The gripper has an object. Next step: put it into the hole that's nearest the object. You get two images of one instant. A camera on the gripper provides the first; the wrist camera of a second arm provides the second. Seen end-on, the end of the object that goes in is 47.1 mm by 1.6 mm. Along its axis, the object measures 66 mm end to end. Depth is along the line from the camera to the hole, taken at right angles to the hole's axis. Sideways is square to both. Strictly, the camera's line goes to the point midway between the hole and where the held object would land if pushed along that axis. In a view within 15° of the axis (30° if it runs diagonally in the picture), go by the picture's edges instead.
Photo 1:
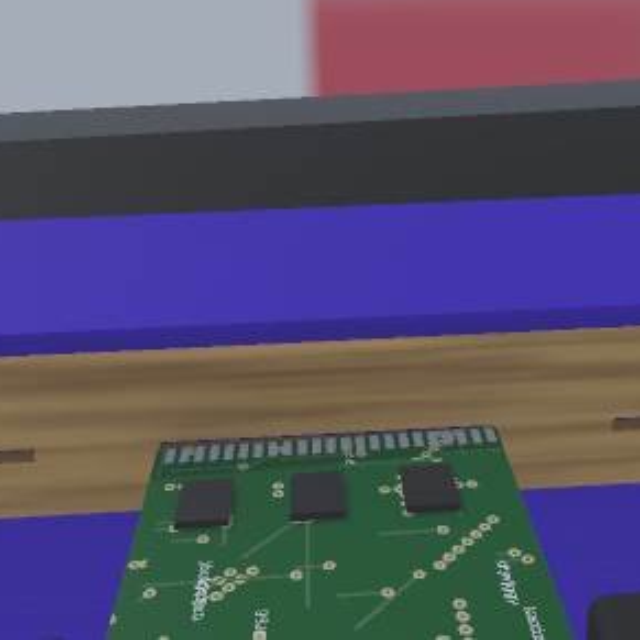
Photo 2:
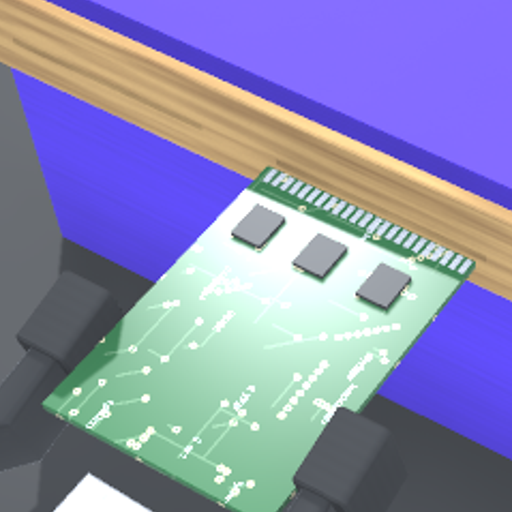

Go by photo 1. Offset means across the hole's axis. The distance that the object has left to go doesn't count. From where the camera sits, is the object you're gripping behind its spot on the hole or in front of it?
In front

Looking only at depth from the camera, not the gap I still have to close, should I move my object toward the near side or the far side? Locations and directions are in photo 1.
Toward the far side.

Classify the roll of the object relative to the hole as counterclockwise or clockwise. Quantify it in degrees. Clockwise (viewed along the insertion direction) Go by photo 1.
counterclockwise, 1°

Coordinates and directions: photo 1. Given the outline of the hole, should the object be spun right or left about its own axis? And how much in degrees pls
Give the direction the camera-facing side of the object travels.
right, 1°
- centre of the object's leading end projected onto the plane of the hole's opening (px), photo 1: (327, 430)
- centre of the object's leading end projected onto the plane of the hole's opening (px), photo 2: (378, 204)
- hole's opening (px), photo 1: (327, 439)
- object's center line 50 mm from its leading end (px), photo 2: (210, 398)
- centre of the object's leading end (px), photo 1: (327, 442)

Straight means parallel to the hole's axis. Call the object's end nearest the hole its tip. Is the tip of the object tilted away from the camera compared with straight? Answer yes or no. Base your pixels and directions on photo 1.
yes
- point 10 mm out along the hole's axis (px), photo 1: (330, 483)
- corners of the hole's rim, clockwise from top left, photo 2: (275, 158), (486, 255), (486, 262), (276, 165)
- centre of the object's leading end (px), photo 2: (370, 214)
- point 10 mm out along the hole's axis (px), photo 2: (350, 245)
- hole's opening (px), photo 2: (379, 209)

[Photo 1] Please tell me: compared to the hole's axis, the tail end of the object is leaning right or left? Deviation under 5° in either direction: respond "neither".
neither

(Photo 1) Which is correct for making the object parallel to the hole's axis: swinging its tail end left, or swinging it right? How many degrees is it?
right, 1°
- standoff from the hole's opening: 2.9 mm
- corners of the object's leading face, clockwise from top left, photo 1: (161, 447), (492, 426), (492, 436), (162, 458)

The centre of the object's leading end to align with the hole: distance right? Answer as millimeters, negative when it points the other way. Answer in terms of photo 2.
0.7

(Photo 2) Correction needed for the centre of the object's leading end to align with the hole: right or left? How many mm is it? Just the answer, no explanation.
right, 0.7 mm
